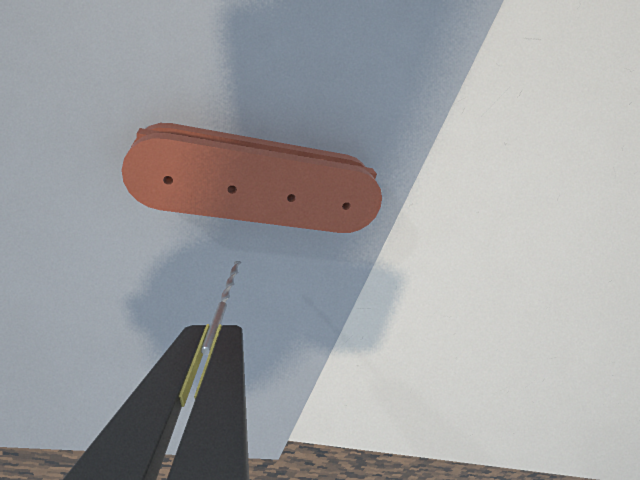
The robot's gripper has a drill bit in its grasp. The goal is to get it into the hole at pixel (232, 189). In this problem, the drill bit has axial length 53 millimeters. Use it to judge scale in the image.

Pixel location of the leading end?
(237, 262)
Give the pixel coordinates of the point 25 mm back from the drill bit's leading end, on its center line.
(225, 297)
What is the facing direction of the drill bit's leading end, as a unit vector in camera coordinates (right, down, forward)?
[0.02, -0.46, 0.89]
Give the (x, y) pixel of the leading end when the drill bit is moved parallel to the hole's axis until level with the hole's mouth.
(237, 257)
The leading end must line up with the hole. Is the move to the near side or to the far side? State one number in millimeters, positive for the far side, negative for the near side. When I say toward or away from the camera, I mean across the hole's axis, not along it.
-31.7
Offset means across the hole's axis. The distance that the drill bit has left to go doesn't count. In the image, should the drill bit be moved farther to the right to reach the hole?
No
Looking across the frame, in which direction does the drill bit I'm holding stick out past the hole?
To the right.
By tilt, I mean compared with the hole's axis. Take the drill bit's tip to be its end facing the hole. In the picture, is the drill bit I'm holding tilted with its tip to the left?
No
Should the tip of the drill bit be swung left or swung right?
It should be swung left.
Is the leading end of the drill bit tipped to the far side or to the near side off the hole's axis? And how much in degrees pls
2 deg to the far side
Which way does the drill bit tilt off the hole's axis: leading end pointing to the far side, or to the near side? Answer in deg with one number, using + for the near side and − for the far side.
-2
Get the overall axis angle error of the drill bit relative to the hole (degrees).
12
